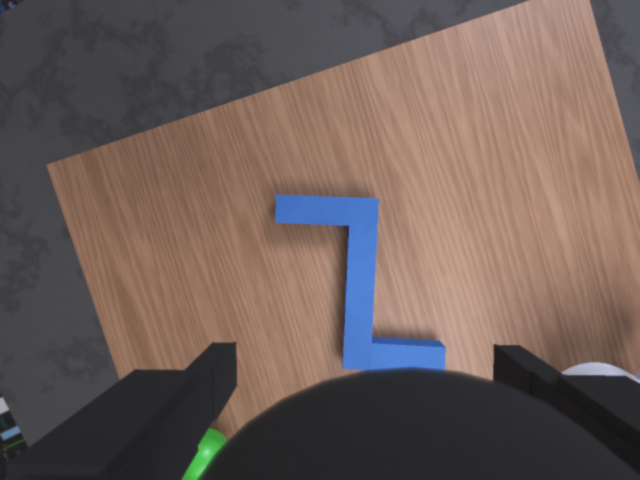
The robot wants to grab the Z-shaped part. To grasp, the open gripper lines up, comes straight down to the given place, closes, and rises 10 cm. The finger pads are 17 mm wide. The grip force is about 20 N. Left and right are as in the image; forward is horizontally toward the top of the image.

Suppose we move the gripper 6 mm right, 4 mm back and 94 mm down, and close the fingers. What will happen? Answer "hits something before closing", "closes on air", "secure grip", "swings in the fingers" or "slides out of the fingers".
closes on air

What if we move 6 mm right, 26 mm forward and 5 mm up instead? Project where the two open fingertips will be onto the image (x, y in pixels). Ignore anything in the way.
(248, 298) and (518, 298)
